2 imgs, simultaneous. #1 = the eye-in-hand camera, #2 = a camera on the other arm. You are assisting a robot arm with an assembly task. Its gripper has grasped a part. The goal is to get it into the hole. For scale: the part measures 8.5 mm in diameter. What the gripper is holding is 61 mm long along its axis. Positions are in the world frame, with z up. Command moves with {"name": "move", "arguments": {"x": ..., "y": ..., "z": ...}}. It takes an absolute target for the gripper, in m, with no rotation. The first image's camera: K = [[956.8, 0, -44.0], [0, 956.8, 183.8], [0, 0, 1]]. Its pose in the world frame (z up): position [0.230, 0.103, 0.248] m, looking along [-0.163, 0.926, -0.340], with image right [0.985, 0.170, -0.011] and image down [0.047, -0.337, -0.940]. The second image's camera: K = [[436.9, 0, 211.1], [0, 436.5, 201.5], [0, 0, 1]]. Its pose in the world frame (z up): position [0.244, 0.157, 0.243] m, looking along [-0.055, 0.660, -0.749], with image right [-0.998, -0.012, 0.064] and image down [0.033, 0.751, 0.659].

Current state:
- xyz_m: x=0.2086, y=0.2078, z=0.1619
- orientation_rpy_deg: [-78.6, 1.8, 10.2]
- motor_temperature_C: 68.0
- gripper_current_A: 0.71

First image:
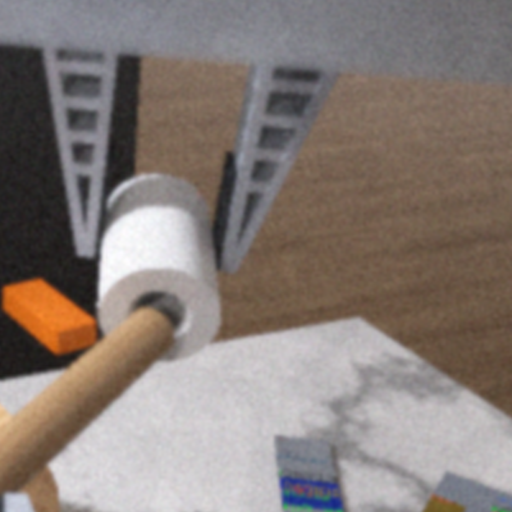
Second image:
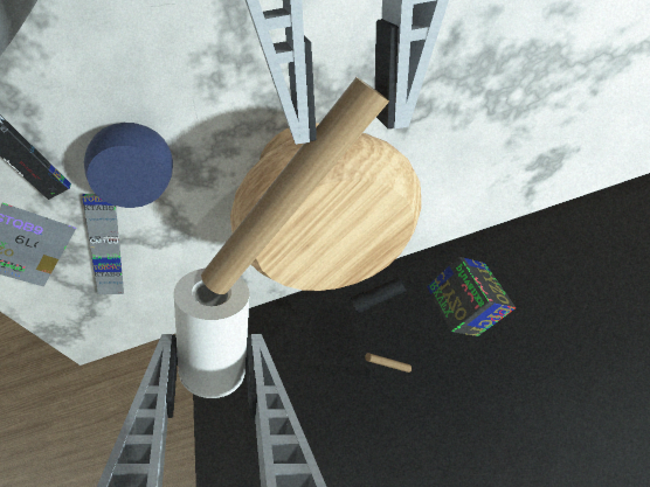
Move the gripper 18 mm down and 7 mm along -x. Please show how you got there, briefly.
Now at x=0.2086, y=0.2078, z=0.1619
Move by x=-0.0070, y=0.0000, z=-0.0180
x: 0.2086 - 0.0070 = 0.2016
y: 0.2078 + 0.0000 = 0.2078
z: 0.1619 - 0.0180 = 0.1439
So: {"name": "move", "arguments": {"x": 0.2016, "y": 0.2078, "z": 0.1439}}
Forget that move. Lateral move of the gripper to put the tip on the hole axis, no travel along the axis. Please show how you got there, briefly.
Now at x=0.2086, y=0.2078, z=0.1619
Move by x=0.0009, y=-0.0002, z=0.0013
x: 0.2086 + 0.0009 = 0.2095
y: 0.2078 - 0.0002 = 0.2076
z: 0.1619 + 0.0013 = 0.1632
So: {"name": "move", "arguments": {"x": 0.2095, "y": 0.2076, "z": 0.1632}}
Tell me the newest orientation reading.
[-78.6, 1.8, 10.2]
